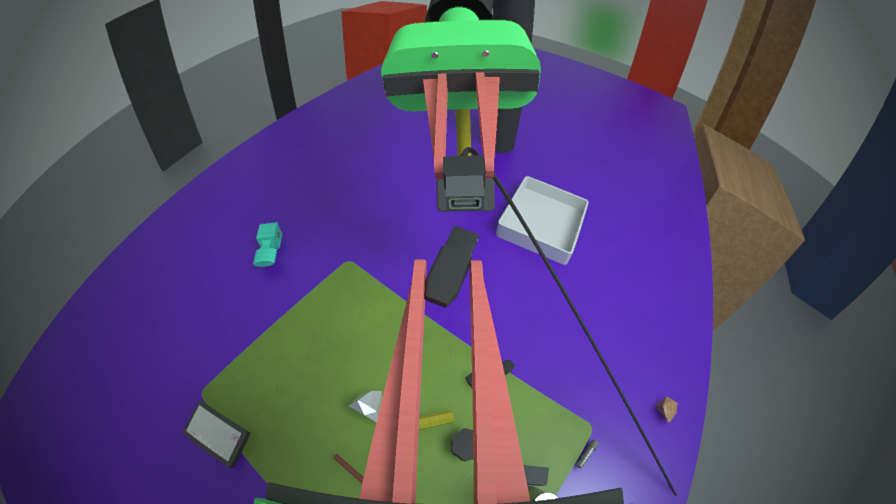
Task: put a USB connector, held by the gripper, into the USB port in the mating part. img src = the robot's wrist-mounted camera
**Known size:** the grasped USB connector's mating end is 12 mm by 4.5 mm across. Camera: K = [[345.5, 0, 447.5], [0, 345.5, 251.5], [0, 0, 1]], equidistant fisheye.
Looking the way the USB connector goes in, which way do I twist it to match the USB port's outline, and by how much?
Counterclockwise, 8°
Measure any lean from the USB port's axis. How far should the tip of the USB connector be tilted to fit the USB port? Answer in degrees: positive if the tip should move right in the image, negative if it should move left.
-21°
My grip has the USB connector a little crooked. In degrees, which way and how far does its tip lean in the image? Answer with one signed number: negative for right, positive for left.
-21°
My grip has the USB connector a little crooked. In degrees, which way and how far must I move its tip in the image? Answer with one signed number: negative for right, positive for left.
21°
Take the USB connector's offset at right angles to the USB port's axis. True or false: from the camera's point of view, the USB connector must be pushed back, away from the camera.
False
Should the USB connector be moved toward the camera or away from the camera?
toward the camera
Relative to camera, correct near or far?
Near
